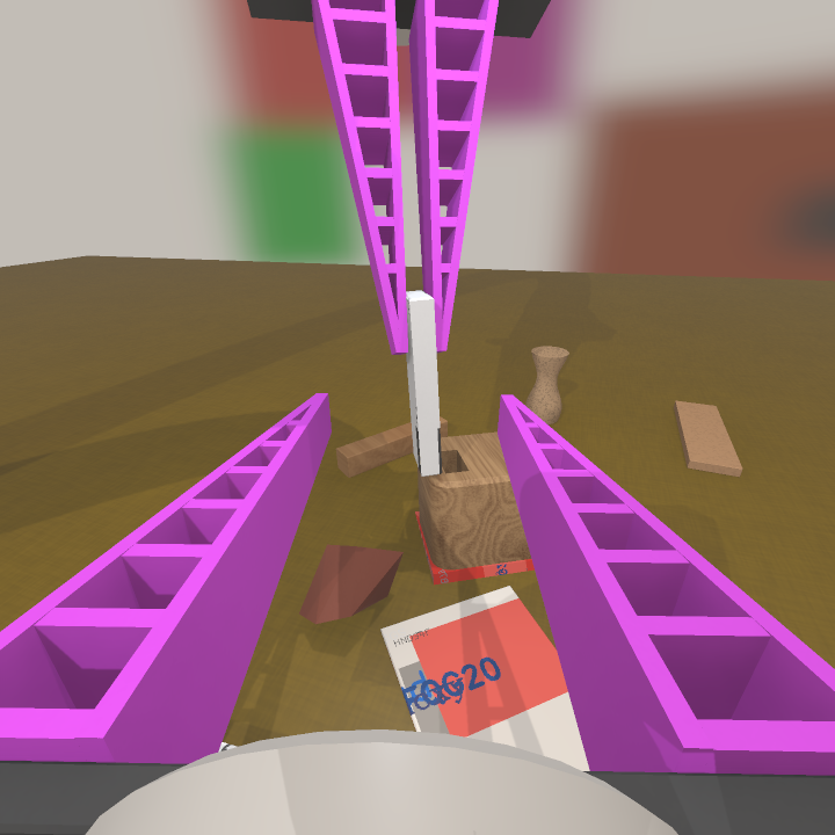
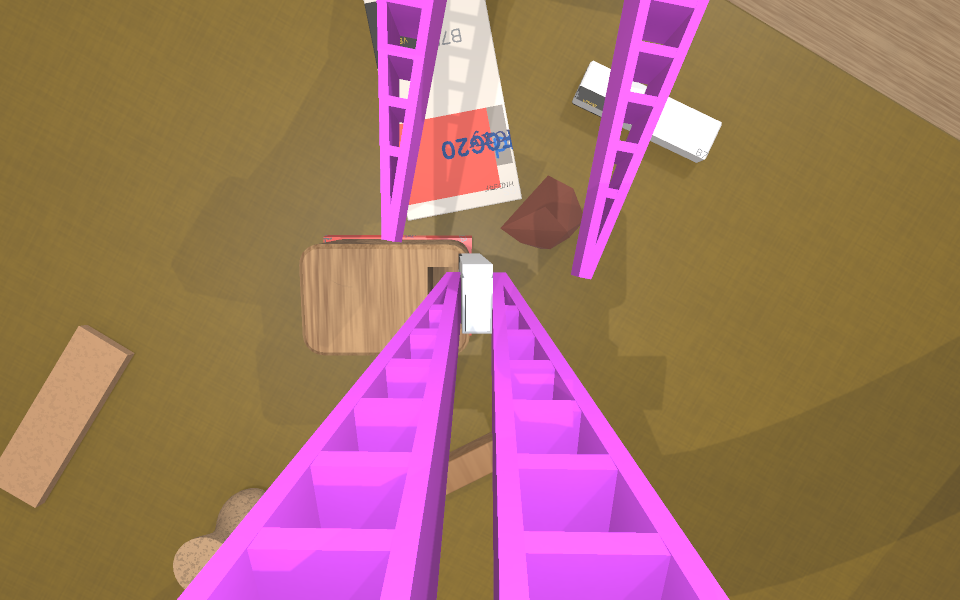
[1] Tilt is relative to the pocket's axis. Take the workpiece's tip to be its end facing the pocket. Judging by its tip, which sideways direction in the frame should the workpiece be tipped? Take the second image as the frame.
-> Right

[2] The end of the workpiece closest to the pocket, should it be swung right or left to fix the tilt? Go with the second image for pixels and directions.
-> It should be swung right.

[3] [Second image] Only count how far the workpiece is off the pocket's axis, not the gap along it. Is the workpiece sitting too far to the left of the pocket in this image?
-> No

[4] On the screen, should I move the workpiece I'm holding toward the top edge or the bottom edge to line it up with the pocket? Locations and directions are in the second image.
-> bottom

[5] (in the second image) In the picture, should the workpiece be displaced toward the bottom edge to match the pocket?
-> Yes

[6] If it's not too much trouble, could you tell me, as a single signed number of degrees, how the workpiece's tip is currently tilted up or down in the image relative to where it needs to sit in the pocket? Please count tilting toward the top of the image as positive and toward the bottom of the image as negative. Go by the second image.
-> -2°
